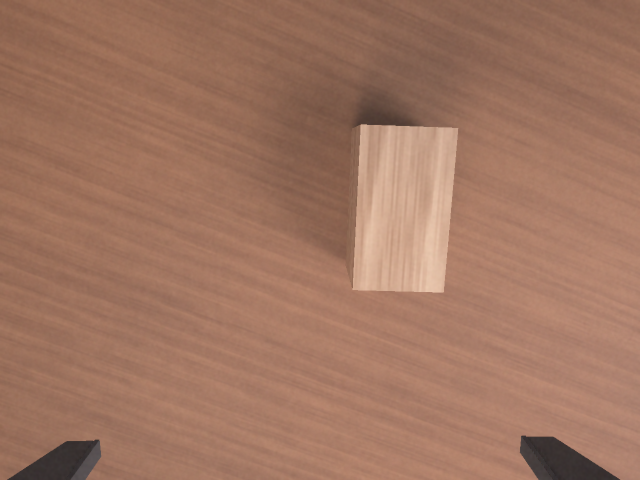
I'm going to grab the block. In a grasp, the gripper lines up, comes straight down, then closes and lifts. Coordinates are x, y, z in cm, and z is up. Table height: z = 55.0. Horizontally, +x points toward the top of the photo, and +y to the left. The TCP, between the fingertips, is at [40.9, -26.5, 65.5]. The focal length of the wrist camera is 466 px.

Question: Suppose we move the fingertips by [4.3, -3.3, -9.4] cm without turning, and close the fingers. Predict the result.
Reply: It's held firmly, and lifts cleanly.

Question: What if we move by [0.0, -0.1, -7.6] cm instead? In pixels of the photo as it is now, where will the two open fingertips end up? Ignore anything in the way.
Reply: [192, 320] and [435, 319]

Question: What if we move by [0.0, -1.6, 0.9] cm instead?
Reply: [161, 474] and [617, 470]

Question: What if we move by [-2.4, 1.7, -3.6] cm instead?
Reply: [104, 444] and [407, 441]

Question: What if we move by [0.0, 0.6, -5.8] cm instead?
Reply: [158, 340] and [429, 339]

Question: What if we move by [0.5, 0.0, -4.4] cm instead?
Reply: [162, 344] and [459, 342]

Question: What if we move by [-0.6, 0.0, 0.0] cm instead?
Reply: [103, 470] and [517, 465]
